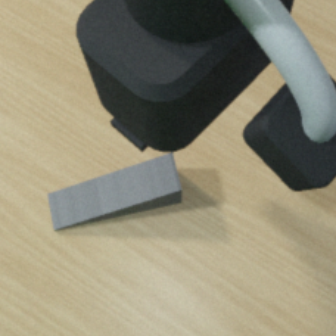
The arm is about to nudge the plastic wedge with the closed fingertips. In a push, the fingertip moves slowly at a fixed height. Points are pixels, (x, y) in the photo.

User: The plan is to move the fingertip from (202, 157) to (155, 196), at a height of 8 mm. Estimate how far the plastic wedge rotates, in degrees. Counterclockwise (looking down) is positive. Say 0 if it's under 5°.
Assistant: -11
